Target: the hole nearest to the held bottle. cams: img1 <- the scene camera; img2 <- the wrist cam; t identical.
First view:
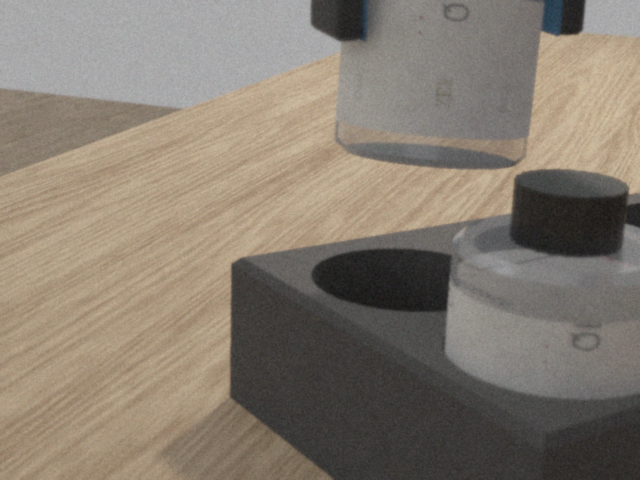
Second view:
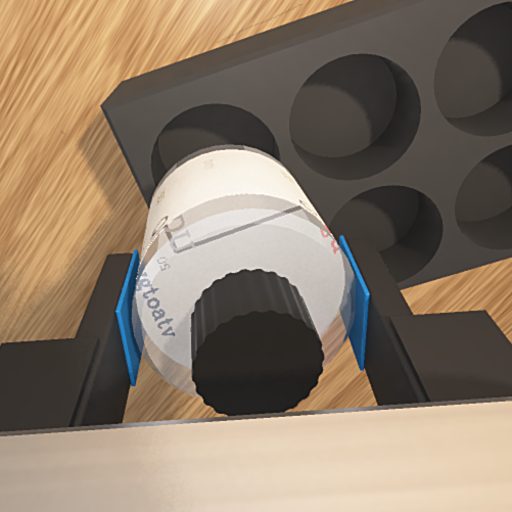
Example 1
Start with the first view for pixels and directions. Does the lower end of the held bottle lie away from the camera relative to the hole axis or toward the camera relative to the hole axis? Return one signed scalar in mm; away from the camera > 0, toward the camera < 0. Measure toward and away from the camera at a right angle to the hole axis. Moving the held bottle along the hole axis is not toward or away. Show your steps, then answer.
The first view: leading end at (428, 155), hole at (406, 277)
The second view: leading end at (226, 215), hole at (216, 166)
Let g be the gap along the axis, d the offset away from the first view's camera, and s the offset to the right in the first view
s ≈ 3.5 mm
In the first view it looks 28.7 mm out along the axis: 0.94 g + 0.33 d = 28.7
In the second view it looks 14.6 mm out along the axis: 0.41 g - 0.86 d + 0.3 s = 14.6
Solving: g = 30.9 mm, d = -1.0 mm
Final answer: -1.0

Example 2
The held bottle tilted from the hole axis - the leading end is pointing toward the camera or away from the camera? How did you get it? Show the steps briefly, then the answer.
Leading end at (428, 155)
30 mm back along its center line: (441, 24)
If it were straight, that would be at (436, 24)
The difference has a component of 1.6 px away from the camera
At about 0.54 px/mm, that's 1.6 / 0.54 = 3.0 mm
Its rear end leans asin(3.0 / 30) = 6° that way, so its leading end points toward the camera
Final answer: Toward

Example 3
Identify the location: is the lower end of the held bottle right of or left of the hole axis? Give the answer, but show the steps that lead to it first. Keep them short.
Leading end at (428, 155), hole at (406, 277)
Gap along the axis ≈ 30.8 mm
Pushed straight in, it lands at (420, 280)
Its miss has a component of 14.6 px right
Scale that way ≈ 4.17 px/mm
Offset = 14.6 / 4.17 = 3.5 mm
Final answer: Right

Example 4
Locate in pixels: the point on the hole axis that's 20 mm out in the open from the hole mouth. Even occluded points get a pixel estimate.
(411, 197)

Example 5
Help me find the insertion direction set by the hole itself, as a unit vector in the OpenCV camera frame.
[-0.03, 0.95, 0.30]

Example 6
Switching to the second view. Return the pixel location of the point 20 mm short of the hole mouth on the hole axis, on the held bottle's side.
(216, 192)

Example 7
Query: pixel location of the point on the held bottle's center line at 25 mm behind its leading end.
(236, 261)

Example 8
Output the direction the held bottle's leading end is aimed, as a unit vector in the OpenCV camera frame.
[-0.11, -0.28, 0.95]

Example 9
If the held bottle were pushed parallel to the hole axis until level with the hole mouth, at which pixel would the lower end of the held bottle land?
(224, 171)
